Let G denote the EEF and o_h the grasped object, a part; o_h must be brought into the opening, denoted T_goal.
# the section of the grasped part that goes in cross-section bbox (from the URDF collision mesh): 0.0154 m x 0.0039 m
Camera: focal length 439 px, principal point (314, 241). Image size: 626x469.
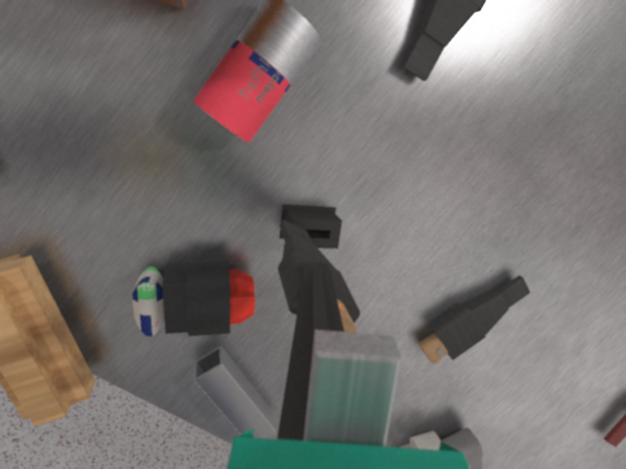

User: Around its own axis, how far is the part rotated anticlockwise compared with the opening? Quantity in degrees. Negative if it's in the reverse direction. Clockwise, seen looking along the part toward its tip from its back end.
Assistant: -24
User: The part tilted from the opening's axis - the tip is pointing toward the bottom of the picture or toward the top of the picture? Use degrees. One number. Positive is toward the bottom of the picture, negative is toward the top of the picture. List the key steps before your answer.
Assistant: Tip at (292, 227)
30 mm back along its center line: (304, 256)
If it were straight, that would be at (304, 246)
The difference has a component of 10.3 px toward the bottom of the picture
At about 1.94 px/mm, that's 10.3 / 1.94 = 5.3 mm
Its back end leans asin(5.3 / 30) = 10° that way, so its tip points toward the top of the picture
So: -10
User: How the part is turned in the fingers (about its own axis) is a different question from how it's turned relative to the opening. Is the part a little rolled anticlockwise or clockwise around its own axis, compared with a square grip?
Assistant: Clockwise
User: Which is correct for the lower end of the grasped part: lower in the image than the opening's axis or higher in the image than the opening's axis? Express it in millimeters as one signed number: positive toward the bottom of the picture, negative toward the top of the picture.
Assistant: -5.3
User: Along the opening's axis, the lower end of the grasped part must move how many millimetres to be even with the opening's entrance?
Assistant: 1.7 mm
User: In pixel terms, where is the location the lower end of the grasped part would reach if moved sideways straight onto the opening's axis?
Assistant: (316, 234)
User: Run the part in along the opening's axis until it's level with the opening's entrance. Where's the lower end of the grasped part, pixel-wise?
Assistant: (292, 226)
